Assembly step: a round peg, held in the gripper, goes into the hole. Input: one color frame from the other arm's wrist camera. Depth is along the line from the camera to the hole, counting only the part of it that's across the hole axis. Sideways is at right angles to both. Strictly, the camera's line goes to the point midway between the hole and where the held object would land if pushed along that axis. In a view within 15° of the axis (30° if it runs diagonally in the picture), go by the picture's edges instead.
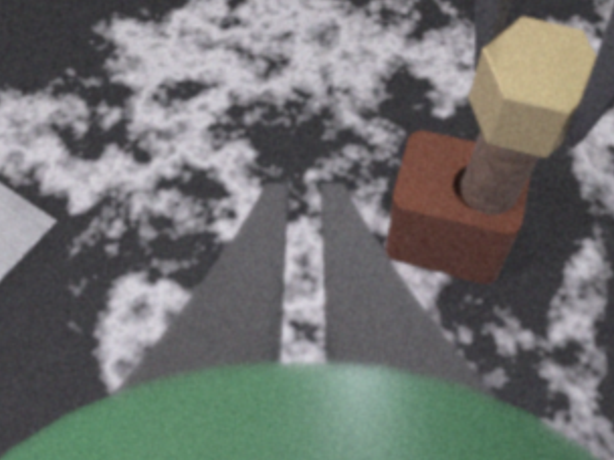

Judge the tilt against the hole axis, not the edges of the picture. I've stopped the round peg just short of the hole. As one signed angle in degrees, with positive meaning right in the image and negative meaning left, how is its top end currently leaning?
2°
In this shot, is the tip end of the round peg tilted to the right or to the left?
It's tilted to the left.
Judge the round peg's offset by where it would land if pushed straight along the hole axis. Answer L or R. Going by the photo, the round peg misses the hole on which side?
R
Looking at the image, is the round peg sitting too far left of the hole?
No
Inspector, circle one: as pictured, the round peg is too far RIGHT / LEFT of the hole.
Right
